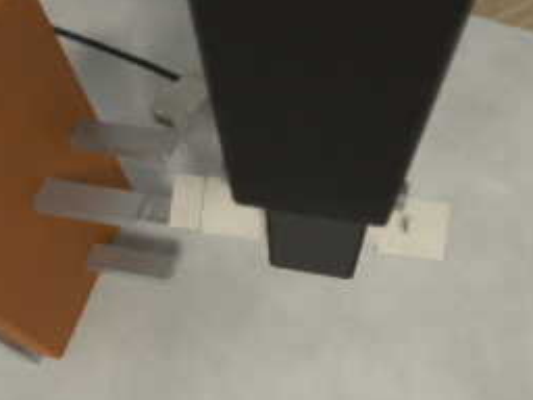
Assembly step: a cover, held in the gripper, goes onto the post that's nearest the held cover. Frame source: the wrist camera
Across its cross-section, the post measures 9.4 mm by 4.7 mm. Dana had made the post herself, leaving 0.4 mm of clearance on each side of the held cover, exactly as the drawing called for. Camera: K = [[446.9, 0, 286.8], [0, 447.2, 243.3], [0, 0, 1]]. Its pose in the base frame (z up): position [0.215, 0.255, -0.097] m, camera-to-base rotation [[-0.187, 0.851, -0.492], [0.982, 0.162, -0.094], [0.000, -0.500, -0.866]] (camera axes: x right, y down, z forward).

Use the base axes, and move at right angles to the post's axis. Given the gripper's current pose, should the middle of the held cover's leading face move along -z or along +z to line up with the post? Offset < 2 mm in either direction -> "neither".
-z

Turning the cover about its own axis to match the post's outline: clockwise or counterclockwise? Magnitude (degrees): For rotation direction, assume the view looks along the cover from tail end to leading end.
Clockwise, 31°

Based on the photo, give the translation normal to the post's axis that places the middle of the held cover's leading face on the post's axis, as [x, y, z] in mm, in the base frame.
[3.6, 0.0, -2.7]

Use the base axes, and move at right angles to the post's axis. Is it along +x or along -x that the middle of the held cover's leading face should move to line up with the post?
+x

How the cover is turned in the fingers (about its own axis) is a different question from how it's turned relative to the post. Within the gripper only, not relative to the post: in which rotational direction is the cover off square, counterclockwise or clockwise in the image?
Counterclockwise

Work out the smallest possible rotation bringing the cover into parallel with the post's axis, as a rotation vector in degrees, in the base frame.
[0, 0, -3]

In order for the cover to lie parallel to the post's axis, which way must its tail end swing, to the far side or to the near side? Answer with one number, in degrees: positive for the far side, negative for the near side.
-1

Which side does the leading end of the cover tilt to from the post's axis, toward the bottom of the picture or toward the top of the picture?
Down

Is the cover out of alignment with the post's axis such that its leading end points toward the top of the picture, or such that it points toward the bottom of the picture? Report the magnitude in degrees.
Down, 2°

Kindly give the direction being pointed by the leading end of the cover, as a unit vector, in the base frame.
[0.05, -1.00, 0.00]

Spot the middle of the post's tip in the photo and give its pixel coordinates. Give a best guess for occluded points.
(146, 212)

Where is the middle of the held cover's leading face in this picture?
(177, 201)

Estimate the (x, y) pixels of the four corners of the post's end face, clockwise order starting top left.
(149, 199), (151, 204), (142, 224), (140, 219)

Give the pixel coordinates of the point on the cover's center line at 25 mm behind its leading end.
(263, 211)

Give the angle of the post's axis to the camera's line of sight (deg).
67°

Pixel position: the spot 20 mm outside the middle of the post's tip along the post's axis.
(213, 223)

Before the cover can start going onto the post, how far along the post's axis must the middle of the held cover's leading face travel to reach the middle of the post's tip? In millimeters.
8.8 mm

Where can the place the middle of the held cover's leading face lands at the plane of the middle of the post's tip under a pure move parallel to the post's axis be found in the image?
(147, 196)
